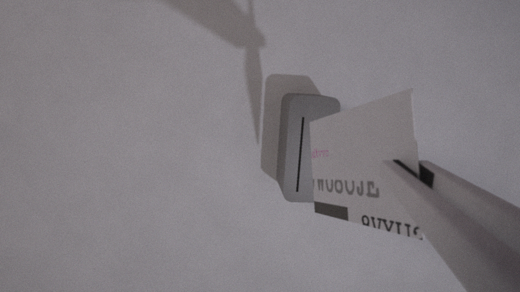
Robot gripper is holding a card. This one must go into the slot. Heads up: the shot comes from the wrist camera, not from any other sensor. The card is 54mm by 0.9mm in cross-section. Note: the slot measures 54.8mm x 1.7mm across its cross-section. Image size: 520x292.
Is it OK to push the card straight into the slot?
Not yet. Swing the card's tail end 12° to the left and 15° toward the bottom of the picture, pivoting on its leading end. Twist it 3° clockwise, as seen from its tail end. Move the card 1.7 mm toward the bottom of the picture. Then guide it straight in.
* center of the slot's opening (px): [300, 155]
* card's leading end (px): [312, 166]
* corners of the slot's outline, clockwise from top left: [302, 118], [304, 118], [298, 191], [296, 191]
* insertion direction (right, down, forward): [-0.07, -0.20, 0.98]
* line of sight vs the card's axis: 25°
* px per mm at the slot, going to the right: 1.4
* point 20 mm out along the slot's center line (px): [306, 162]
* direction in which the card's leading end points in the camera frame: [-0.27, 0.08, 0.96]
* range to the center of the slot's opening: 24.2 cm
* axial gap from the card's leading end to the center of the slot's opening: 38.6 mm
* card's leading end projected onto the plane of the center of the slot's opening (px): [300, 153]
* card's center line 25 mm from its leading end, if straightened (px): [323, 179]
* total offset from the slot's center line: 1.7 mm
